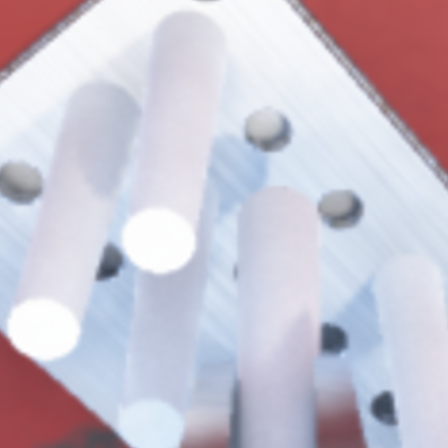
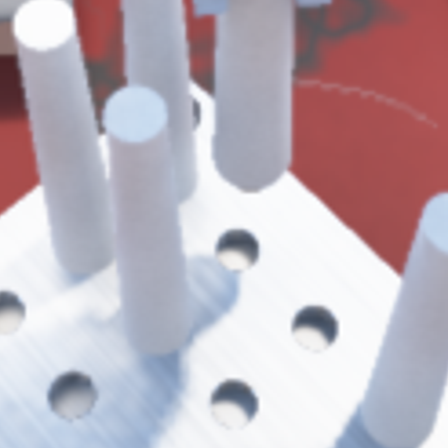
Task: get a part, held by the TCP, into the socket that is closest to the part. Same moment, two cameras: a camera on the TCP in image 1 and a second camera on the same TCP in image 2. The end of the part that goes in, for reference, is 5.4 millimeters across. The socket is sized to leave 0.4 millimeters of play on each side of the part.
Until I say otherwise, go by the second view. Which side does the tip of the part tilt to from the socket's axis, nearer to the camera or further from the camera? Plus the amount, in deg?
0°
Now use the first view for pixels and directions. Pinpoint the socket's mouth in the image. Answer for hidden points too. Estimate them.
[267, 131]
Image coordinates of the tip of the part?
[278, 204]
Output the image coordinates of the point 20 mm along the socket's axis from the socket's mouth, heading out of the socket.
[266, 190]
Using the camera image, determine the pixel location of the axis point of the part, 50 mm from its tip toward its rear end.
[278, 421]
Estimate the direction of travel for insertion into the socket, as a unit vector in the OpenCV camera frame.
[-0.13, -0.51, 0.85]
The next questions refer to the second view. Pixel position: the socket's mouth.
[237, 248]
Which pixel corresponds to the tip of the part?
[250, 175]
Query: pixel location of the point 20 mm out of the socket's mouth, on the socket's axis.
[238, 186]
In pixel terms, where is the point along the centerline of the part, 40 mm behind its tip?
[255, 7]
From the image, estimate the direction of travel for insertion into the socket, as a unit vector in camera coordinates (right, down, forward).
[0.05, 0.61, 0.79]
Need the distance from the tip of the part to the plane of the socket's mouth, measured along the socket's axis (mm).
24 mm
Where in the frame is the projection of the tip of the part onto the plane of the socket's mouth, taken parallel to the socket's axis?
[248, 250]
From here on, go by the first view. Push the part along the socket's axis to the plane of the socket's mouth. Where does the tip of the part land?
[278, 133]
